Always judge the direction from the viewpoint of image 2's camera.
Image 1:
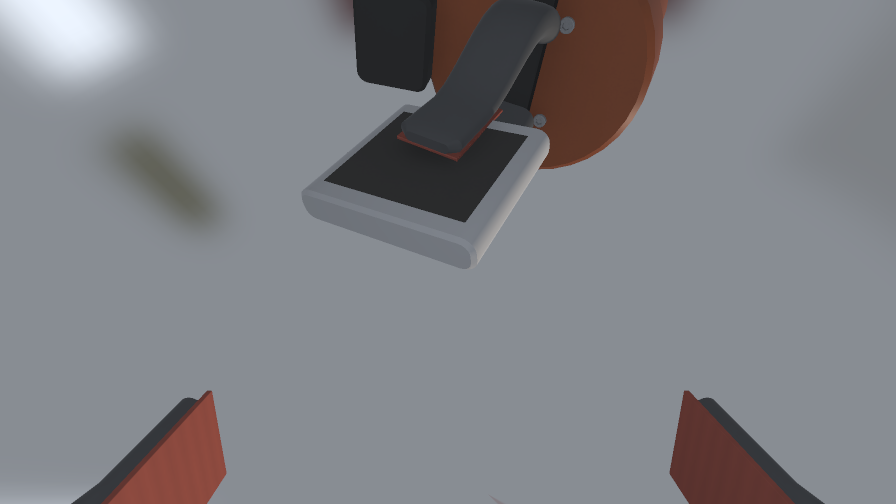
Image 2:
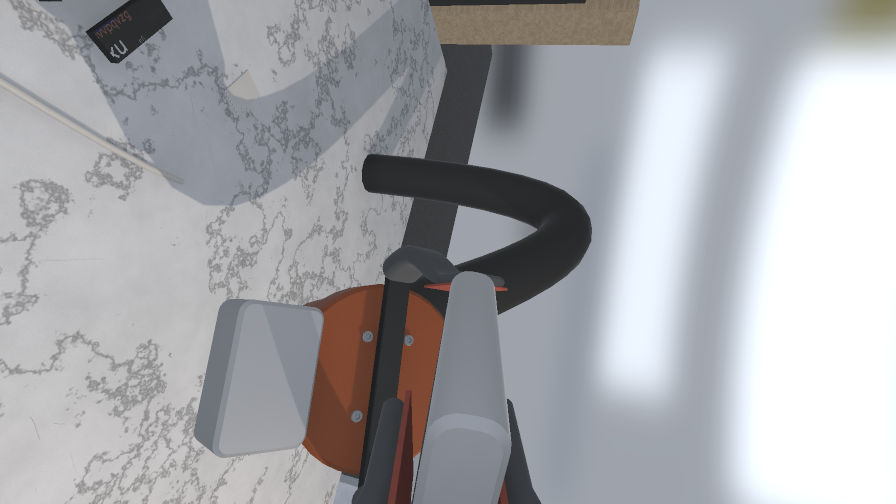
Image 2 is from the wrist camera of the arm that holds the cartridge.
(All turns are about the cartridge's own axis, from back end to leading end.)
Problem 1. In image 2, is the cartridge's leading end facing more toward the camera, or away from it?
Away

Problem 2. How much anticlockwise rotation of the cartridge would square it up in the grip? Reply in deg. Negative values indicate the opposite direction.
9.5

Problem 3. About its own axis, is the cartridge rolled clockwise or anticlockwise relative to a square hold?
Clockwise
